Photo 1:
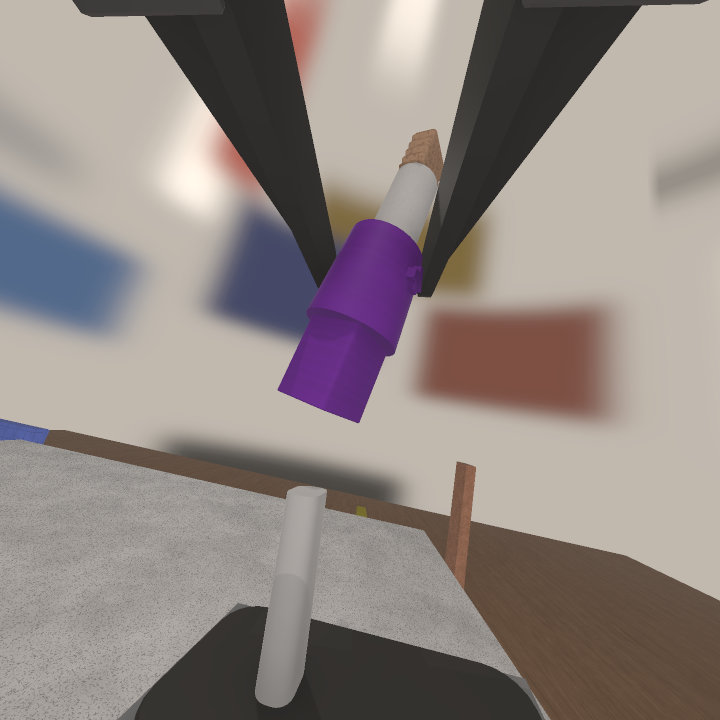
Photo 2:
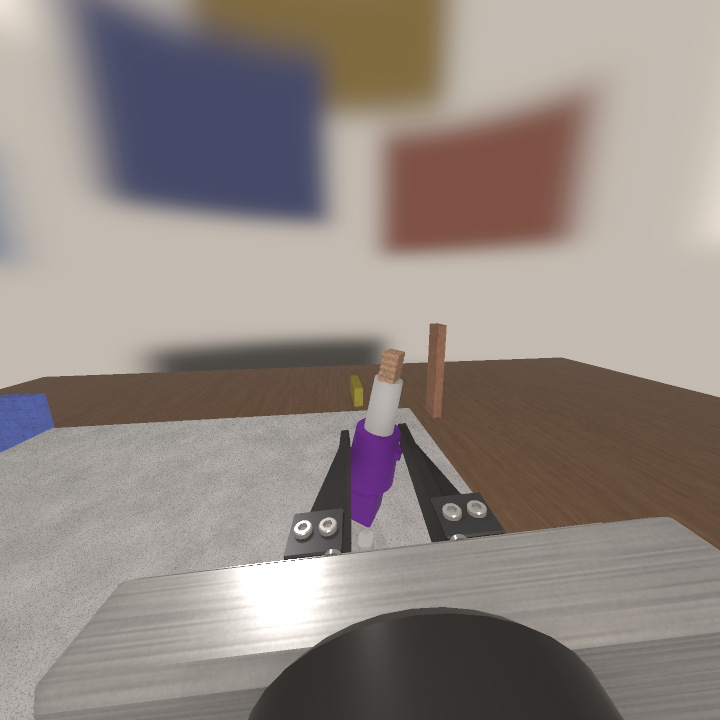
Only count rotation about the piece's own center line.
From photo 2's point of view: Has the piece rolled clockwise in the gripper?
yes
